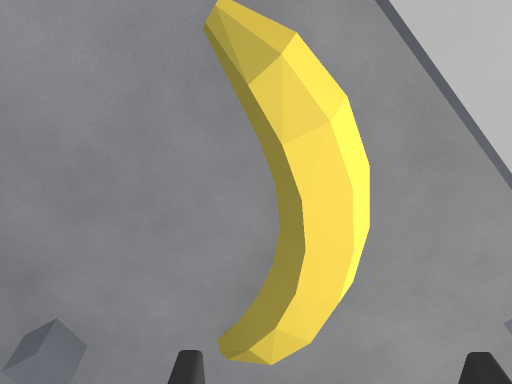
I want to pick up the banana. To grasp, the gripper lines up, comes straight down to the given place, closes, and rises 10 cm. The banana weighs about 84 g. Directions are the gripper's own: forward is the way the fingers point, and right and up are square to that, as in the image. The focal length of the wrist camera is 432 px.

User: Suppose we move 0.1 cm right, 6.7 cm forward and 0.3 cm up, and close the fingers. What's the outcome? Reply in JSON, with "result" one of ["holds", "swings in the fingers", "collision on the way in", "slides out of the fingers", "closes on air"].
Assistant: {"result": "holds"}

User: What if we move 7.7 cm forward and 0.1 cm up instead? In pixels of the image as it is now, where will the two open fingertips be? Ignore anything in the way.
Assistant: (227, 216) and (380, 216)

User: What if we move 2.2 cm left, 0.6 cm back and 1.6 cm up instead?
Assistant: (96, 354) and (383, 356)

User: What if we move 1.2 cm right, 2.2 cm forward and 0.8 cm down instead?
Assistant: (254, 335) and (461, 336)

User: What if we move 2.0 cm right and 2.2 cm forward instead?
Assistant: (284, 317) and (498, 318)

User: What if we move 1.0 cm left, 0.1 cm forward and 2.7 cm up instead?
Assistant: (151, 294) and (434, 295)
